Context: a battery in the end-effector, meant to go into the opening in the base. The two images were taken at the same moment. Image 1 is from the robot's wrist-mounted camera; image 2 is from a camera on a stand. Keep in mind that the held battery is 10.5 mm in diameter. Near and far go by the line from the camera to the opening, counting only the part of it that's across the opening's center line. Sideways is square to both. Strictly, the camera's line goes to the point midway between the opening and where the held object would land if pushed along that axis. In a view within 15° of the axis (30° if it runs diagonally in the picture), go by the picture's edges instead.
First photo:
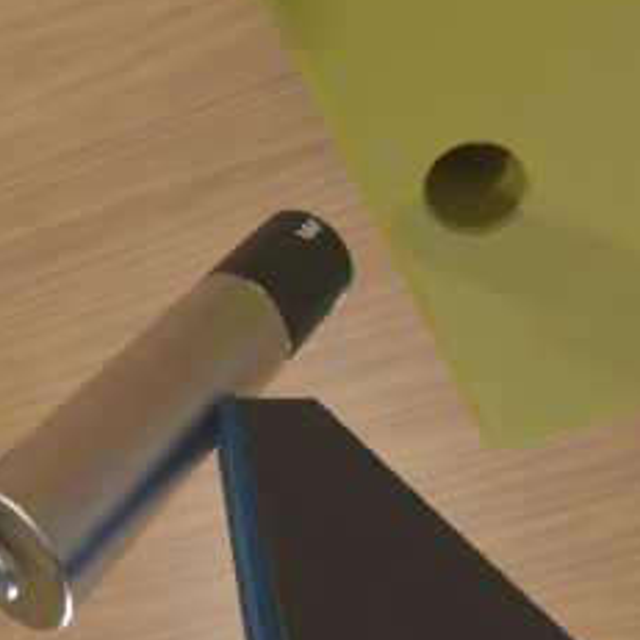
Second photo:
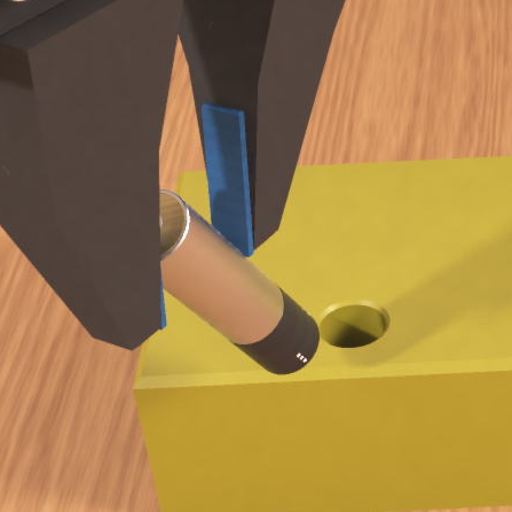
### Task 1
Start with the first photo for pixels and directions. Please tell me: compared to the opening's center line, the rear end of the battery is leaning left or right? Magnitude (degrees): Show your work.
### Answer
Leading end at x=306, y=255
30 mm back along its center line: x=131, y=434
If it were straight, that would be at x=344, y=507
The difference has a component of 189.0 px left
At about 13.1 px/mm, that's 189.0 / 13.1 = 14.4 mm
Its rear end leans asin(14.4 / 30) = 29° that way, so its leading end points right
Final answer: Left, 29°
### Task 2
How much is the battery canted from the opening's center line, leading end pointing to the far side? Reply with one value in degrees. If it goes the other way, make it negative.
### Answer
14
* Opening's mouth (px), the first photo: x=477, y=188
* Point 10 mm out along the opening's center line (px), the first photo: x=502, y=241
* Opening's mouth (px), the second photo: x=352, y=323
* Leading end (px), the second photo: x=288, y=342
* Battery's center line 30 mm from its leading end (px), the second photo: x=199, y=267
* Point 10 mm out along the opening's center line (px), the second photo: x=346, y=275
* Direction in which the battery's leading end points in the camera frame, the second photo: [0.27, 0.39, 0.88]
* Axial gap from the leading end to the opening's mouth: 12.1 mm
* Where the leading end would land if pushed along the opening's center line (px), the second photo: x=297, y=401
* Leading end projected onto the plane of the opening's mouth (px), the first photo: x=296, y=192
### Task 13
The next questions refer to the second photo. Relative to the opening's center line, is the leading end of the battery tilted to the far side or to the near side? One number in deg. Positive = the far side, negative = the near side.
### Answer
26
